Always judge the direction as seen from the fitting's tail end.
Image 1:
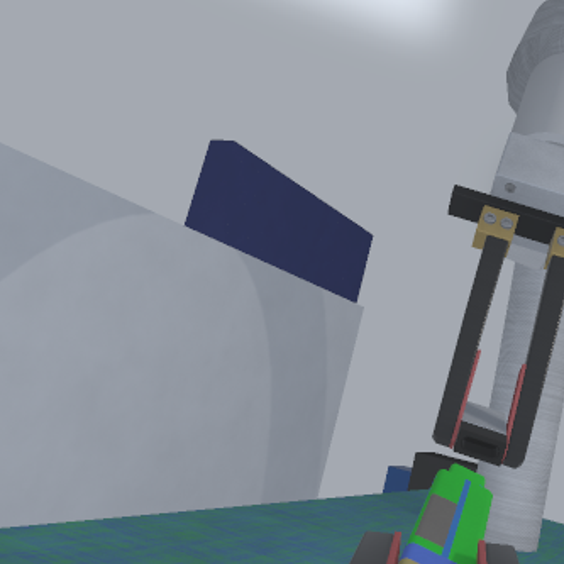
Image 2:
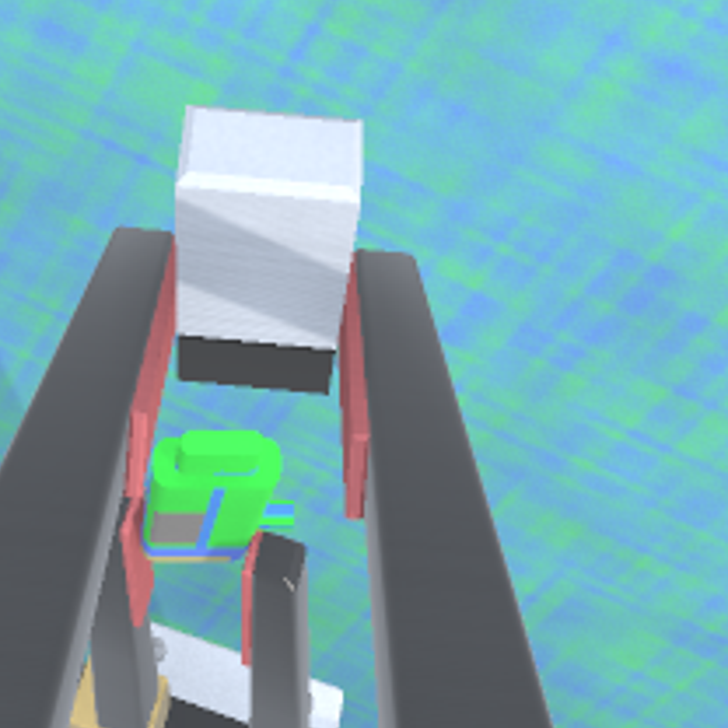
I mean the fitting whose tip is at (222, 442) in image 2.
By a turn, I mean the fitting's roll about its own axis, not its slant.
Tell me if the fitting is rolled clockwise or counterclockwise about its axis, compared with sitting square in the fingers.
clockwise
